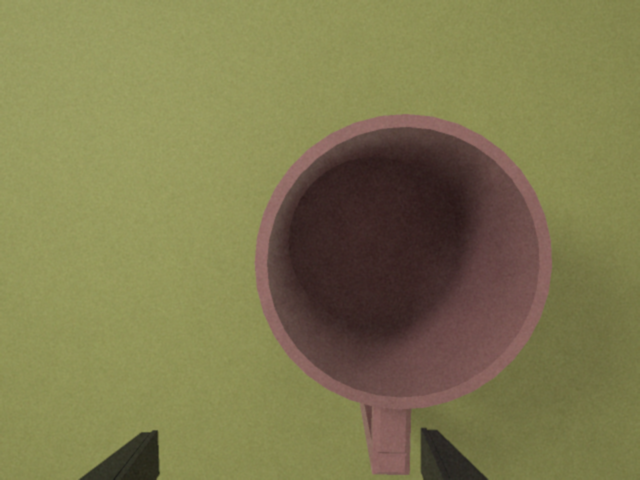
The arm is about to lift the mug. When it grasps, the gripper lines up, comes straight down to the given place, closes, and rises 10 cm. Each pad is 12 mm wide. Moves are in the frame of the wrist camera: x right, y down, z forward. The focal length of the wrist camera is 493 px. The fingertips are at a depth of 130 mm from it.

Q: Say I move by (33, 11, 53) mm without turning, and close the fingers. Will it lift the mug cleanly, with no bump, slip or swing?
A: Yes.

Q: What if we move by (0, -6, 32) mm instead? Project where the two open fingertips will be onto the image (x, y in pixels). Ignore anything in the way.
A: (190, 392) and (400, 390)

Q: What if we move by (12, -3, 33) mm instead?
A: (227, 399) and (436, 397)

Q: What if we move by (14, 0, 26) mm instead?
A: (230, 416) and (448, 414)

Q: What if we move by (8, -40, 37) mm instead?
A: (219, 286) and (421, 284)
